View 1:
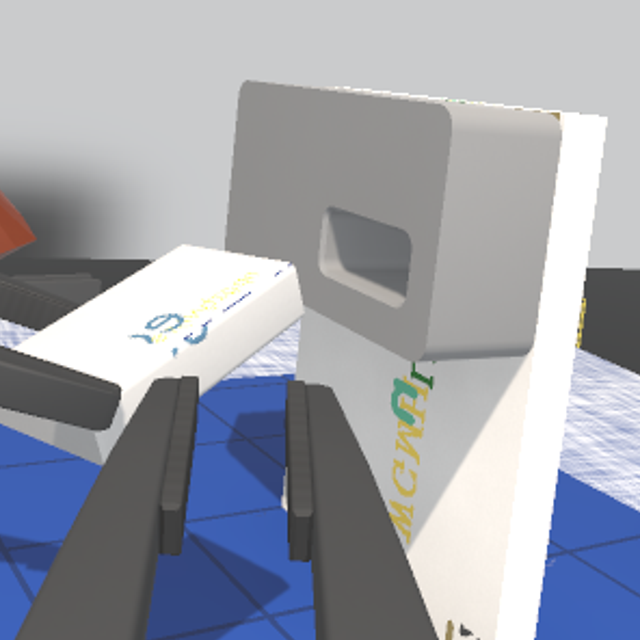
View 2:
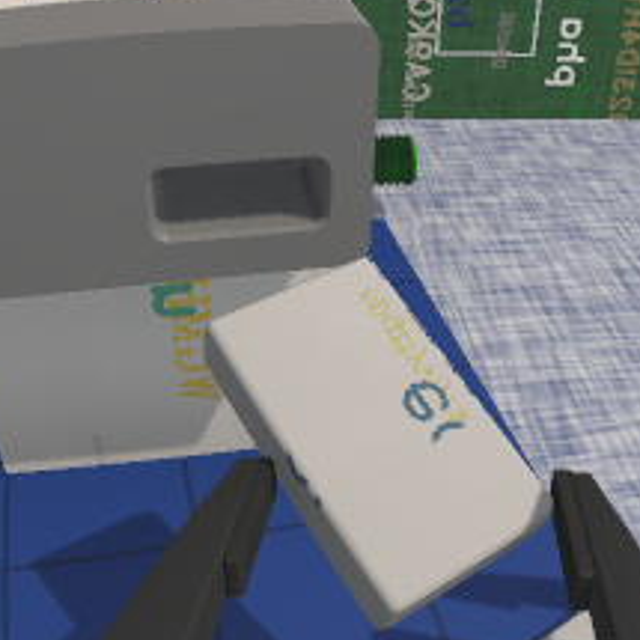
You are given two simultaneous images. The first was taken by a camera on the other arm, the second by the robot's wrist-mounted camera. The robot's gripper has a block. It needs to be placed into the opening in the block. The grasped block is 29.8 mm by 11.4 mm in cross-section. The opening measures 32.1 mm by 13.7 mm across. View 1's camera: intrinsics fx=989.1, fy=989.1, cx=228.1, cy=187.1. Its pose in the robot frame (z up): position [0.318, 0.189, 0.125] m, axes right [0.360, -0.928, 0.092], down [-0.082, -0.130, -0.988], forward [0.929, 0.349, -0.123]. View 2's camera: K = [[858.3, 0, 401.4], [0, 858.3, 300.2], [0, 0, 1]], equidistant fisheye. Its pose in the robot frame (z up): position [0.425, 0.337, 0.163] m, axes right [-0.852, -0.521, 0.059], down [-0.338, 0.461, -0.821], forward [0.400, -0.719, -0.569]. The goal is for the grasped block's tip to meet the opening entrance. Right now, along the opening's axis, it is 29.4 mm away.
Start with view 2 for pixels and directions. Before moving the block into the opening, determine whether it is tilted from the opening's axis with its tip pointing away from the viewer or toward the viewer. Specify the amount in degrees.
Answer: toward, 25°
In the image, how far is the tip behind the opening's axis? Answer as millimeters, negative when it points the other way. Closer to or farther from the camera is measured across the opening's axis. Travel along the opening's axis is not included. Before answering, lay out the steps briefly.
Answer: View 2: tip at (286, 306), opening at (240, 199)
View 1: tip at (241, 278), opening at (361, 254)
Let g be the gap along the axis, d the offset away from view 2's camera, and s the offset to the right in view 2
s ≈ 3.7 mm
In view 2 it looks 17.8 mm out along the axis: 0.47 g + 0.88 d - 0.02 s = 17.8
In view 1 it looks 22.8 mm out along the axis: 0.84 g + 0.03 d - 0.54 s = 22.8
Solving: g = 29.4 mm, d = 4.6 mm
Answer: 4.6
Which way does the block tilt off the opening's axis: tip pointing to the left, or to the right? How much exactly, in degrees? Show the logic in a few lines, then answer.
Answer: Tip at (286, 306)
50 mm back along its center line: (471, 570)
If it were straight, that would be at (351, 554)
The difference has a component of 125.2 px to the right
At about 7.86 px/mm, that's 125.2 / 7.86 = 15.9 mm
Its tail end leans asin(15.9 / 50) = 19° that way, so its tip points to the left
Answer: left, 19°
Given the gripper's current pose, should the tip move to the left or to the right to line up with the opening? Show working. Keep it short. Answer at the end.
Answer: Tip at (286, 306), opening at (240, 199)
Gap along the axis ≈ 29.4 mm
Pushed straight in, it lands at (264, 216)
Its miss has a component of 20.1 px to the right
Scale that way ≈ 5.4 px/mm
Offset = 20.1 / 5.4 = 3.7 mm
Answer: left
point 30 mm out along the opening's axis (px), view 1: (231, 253)
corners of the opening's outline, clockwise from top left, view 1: (326, 208), (410, 236), (402, 306), (319, 269)
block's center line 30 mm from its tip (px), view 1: (129, 354)
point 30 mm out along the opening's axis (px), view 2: (258, 290)
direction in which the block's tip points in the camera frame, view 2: [-0.56, -0.74, 0.38]
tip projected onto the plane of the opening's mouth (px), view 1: (371, 277)
